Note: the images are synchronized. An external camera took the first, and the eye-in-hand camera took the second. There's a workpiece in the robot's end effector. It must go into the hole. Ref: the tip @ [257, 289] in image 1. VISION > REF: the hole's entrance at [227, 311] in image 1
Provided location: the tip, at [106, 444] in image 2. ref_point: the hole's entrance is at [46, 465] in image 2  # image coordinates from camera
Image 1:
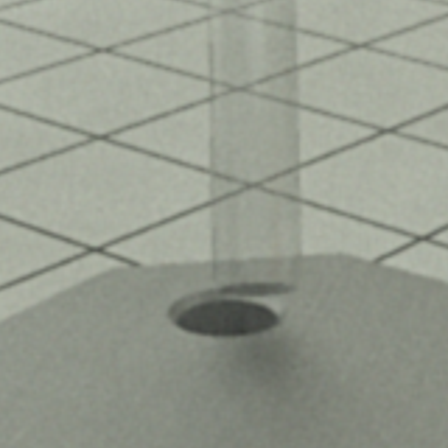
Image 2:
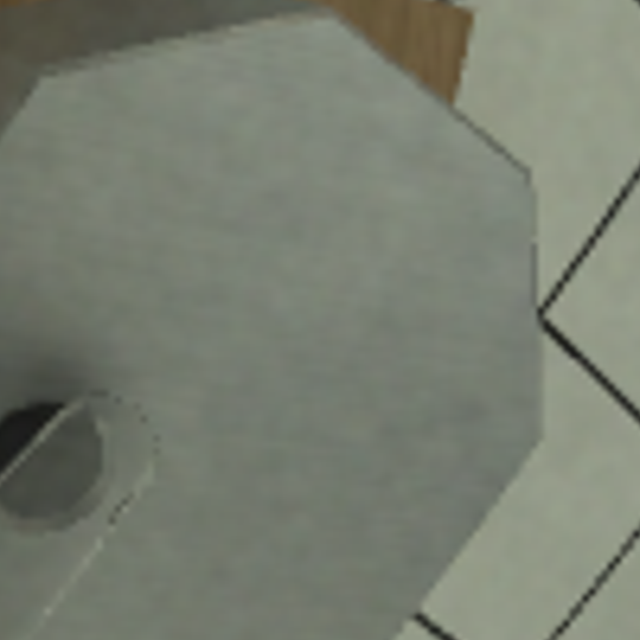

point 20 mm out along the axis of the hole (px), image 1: [224, 162]
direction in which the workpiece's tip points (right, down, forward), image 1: [0.05, 0.98, -0.20]
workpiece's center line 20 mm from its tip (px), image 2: [33, 530]
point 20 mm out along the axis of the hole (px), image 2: [100, 551]
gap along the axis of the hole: 5 mm
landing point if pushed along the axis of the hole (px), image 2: [92, 425]
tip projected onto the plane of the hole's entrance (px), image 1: [258, 327]

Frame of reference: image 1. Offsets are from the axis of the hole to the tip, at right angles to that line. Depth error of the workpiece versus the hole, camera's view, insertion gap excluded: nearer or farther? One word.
nearer

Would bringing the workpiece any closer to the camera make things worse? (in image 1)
Yes

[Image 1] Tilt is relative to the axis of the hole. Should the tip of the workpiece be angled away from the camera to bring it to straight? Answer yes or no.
yes

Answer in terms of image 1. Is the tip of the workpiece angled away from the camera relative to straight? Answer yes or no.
no

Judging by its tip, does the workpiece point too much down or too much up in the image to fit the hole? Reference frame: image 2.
up

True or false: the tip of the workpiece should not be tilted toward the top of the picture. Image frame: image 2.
True
